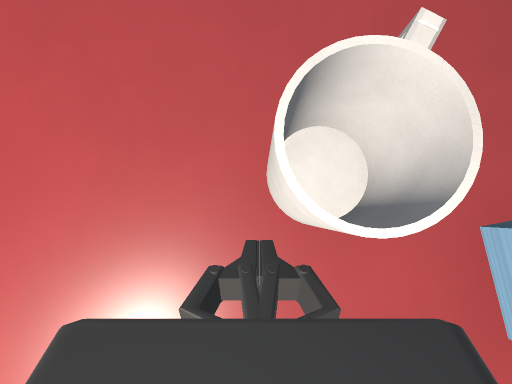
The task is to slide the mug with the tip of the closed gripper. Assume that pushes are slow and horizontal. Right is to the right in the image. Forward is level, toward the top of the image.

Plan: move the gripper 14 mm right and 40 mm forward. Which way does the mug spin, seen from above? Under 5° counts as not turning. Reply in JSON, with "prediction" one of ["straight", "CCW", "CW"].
{"prediction": "CW"}

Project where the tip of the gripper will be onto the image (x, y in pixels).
[283, 182]

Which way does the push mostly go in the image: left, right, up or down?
up

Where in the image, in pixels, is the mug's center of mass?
[340, 153]

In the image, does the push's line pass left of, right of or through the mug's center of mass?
Left of it
